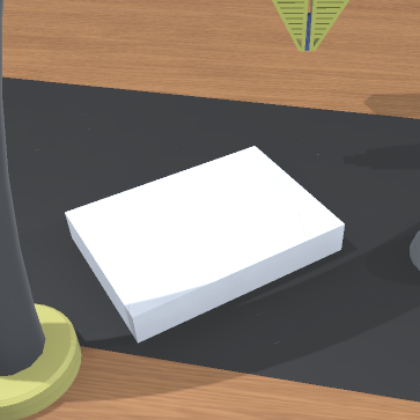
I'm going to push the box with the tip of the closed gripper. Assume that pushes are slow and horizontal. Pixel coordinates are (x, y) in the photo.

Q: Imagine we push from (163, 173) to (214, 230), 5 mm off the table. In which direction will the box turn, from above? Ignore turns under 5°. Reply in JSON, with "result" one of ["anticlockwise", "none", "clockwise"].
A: {"result": "clockwise"}
